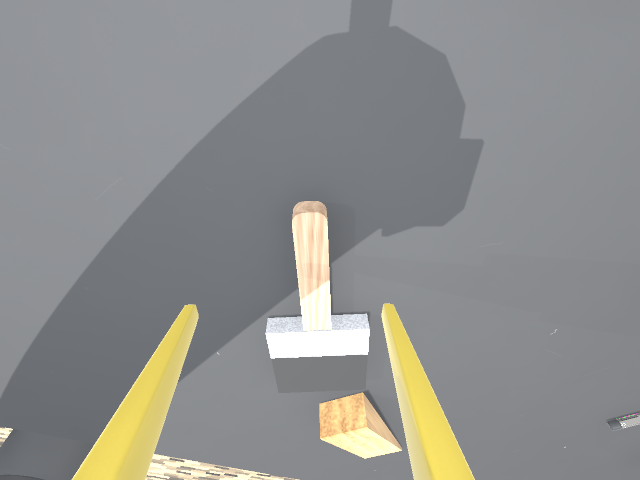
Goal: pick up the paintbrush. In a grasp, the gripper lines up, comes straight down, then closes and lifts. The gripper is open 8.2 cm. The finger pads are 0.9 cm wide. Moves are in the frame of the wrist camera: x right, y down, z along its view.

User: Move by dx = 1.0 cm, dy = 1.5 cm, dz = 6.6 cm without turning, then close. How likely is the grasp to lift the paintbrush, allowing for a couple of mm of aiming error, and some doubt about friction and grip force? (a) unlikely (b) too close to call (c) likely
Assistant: c

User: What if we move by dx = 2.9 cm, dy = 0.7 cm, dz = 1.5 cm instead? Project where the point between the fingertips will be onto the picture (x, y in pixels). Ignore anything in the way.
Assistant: (351, 318)
